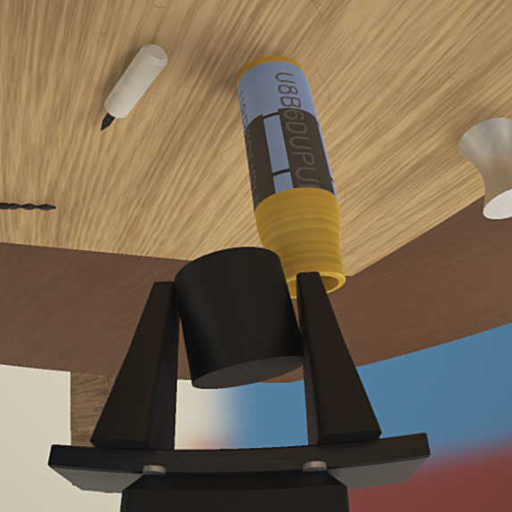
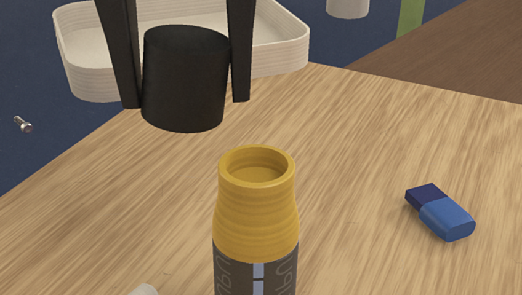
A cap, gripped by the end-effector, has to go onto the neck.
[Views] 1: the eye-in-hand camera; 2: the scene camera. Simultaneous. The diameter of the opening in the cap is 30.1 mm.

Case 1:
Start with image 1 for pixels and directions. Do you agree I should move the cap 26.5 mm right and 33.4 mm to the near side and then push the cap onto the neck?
Not yet. That move goes the wrong way. Tilt the cap's rear end 7 deg left and 2 deg to the far side, pivoting on its leading end. Move the cap 26.5 mm right and 33.4 mm to the far side. Then push it straight on.
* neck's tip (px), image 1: [308, 286]
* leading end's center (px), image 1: [227, 273]
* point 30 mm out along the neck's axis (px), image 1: [319, 366]
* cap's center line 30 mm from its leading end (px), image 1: [248, 368]
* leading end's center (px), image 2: [182, 114]
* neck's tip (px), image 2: [256, 163]
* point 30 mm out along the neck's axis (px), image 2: [257, 89]
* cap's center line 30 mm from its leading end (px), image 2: [187, 43]
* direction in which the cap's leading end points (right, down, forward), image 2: [-0.14, 0.86, 0.49]
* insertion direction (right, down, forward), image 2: [-0.01, 0.84, 0.54]
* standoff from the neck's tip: 3.4 mm
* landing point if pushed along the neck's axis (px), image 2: [182, 121]
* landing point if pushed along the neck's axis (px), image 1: [226, 262]
